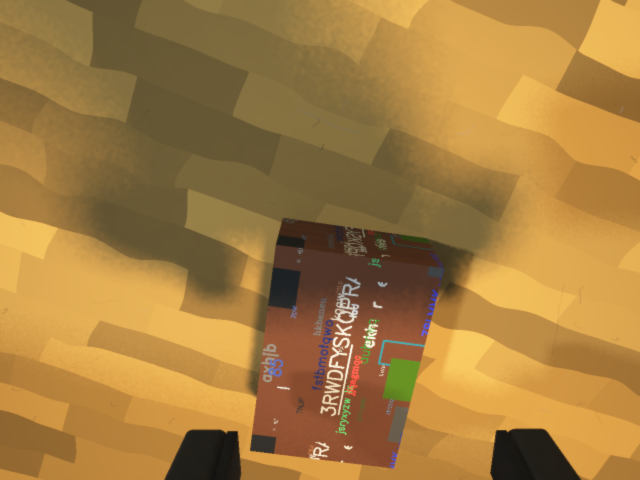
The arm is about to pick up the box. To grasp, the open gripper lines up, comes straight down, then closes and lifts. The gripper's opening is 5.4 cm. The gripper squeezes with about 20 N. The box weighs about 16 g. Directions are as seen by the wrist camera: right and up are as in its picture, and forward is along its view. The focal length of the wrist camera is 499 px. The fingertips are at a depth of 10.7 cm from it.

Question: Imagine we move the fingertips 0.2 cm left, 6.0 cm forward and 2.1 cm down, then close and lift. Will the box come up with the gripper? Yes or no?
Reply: No

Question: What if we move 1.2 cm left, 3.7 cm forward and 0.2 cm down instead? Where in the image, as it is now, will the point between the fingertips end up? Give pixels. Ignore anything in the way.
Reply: (313, 402)

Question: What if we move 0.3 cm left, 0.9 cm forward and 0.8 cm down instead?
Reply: (349, 466)
